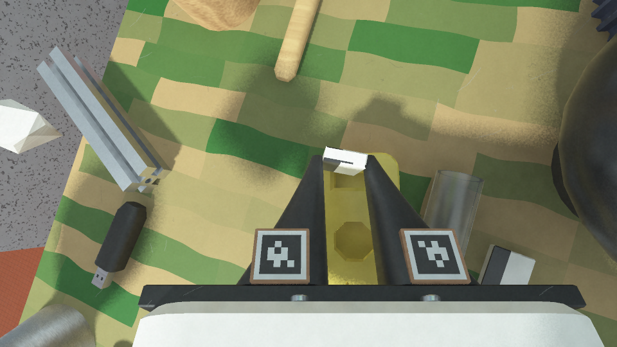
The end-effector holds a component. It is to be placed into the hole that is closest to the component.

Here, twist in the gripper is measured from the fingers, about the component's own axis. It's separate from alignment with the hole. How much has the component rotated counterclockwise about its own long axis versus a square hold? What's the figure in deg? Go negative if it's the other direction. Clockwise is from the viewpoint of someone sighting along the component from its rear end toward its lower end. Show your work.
Across its lower end, its midline runs from (322, 164) to (353, 169)
Square in the fingers, that would run from (321, 166) to (353, 166)
So it's rolled about 11° clockwise
Answer: -11
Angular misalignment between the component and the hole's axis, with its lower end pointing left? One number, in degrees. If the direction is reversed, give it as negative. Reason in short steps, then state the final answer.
Lower end at (337, 166)
20 mm back along its center line: (342, 160)
If it were straight, that would be at (332, 160)
The difference has a component of 10.7 px right
At about 2.39 px/mm, that's 10.7 / 2.39 = 4.5 mm
Its rear end leans asin(4.5 / 20) = 13° that way, so its lower end points left
Answer: 13
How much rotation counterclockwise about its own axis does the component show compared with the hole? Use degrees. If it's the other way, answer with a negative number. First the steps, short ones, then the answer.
Across its lower end, its midline runs from (322, 164) to (353, 169)
Matched to the hole, that would run from (321, 166) to (353, 166)
So it's rolled about 11° clockwise
Answer: -11
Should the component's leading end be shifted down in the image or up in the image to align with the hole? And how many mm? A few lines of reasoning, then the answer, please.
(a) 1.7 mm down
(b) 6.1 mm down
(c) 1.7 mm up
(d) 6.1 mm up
Lower end at (337, 166), hole at (352, 179)
Gap along the axis ≈ 1.9 mm
Pushed straight in, it lands at (338, 167)
Its miss has a component of 12.4 px up in the image
Scale that way ≈ 2.04 px/mm
Offset = 12.4 / 2.04 = 6.1 mm
Answer: b
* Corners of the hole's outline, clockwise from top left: (333, 172), (371, 171), (372, 187), (333, 187)
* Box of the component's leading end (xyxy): [321, 159, 354, 174]
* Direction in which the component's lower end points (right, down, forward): [0.00, 0.11, 0.99]
